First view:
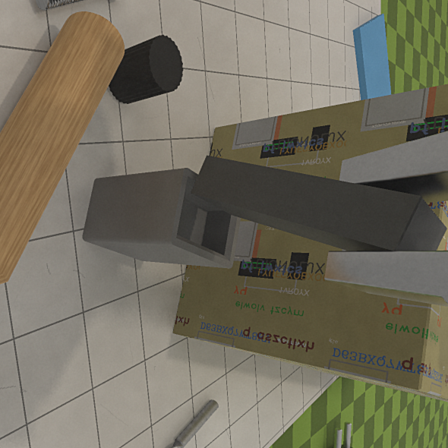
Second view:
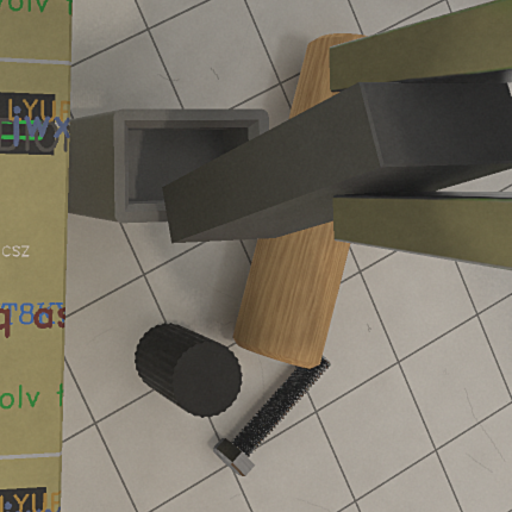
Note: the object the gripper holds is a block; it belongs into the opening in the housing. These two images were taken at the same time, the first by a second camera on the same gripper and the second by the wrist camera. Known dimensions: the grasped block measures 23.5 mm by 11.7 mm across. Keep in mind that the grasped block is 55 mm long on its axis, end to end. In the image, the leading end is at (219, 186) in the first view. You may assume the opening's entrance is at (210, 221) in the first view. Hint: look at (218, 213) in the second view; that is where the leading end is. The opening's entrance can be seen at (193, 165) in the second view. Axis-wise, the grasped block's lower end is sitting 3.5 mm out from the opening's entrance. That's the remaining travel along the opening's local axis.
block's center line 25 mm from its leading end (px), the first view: (294, 206)
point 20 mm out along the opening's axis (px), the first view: (272, 221)
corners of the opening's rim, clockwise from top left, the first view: (189, 182), (236, 210), (228, 255), (180, 234)
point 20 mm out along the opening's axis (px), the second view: (251, 164)
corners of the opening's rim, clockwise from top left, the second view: (131, 127), (252, 126), (253, 201), (132, 204)
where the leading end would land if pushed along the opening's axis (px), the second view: (208, 212)
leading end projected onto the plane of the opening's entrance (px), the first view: (209, 187)
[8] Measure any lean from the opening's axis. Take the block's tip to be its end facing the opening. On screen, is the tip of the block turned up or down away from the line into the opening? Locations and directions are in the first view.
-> up
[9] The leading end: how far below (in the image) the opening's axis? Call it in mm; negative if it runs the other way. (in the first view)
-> -10.6
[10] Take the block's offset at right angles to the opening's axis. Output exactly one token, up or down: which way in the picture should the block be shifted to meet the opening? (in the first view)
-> down
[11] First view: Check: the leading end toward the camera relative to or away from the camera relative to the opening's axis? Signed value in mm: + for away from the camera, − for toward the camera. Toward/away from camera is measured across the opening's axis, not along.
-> 0.0
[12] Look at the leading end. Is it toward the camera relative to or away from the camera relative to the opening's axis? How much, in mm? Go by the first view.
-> 0.0 mm
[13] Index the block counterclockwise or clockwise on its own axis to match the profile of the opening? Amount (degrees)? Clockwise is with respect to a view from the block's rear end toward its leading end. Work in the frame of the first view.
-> 1° clockwise
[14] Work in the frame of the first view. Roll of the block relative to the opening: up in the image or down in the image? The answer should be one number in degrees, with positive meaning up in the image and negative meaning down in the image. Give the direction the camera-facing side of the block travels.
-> -1
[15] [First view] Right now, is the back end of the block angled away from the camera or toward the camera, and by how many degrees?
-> Toward the camera, 6 degrees
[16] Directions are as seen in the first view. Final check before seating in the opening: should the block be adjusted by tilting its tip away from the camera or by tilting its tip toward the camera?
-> It should be adjusted by tilting its tip 6° toward the camera.
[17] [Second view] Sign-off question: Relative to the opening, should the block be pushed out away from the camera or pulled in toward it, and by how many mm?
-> In toward the camera, 4.2 mm
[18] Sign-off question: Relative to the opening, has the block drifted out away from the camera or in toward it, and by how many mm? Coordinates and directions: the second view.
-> Out away from the camera, 4.2 mm
